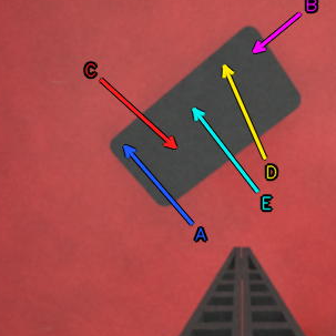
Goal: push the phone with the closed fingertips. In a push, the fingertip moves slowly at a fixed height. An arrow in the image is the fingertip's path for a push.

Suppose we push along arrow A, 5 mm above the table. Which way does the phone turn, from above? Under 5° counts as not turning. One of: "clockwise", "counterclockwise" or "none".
clockwise
